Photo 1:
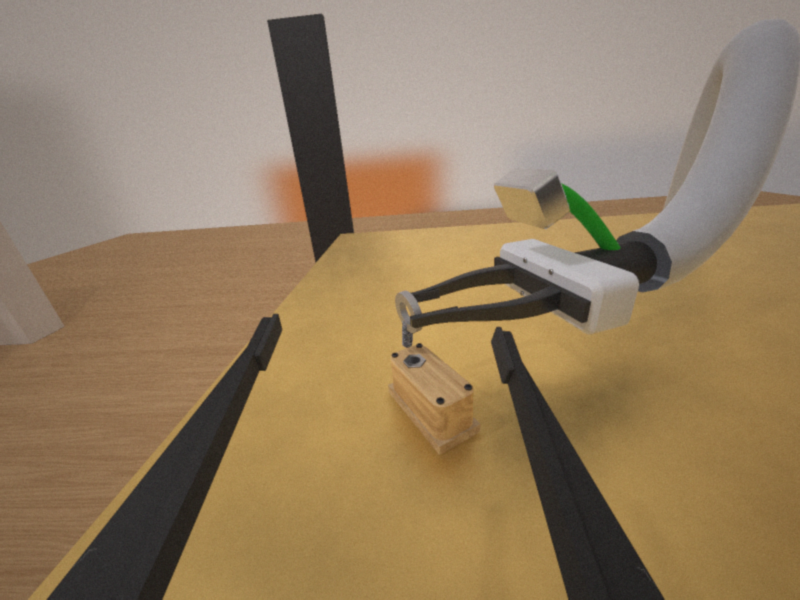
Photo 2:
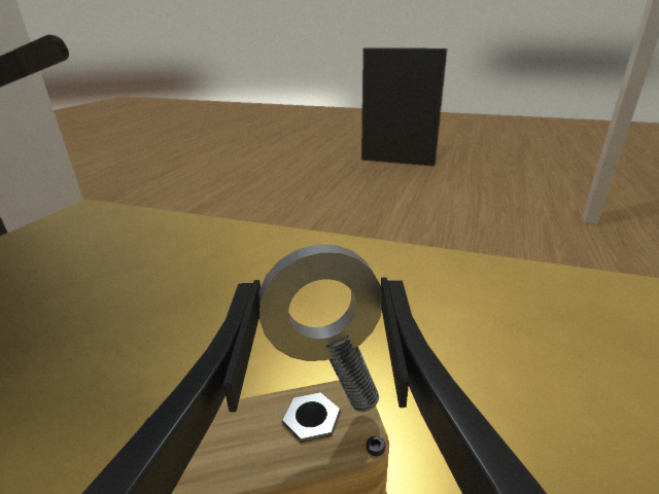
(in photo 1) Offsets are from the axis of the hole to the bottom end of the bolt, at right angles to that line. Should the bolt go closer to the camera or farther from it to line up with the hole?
Closer

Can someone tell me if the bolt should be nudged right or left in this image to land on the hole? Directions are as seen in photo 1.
It should be nudged right.

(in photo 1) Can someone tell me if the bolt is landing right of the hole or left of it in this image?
It's landing left of it.

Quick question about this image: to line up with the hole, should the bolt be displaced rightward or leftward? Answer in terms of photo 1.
It should be displaced rightward.

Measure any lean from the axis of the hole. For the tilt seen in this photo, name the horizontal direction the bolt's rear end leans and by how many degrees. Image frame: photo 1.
Right, 5°

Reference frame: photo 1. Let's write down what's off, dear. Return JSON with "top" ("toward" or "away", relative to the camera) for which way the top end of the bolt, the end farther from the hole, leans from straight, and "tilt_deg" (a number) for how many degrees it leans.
{"top": "toward", "tilt_deg": 18}
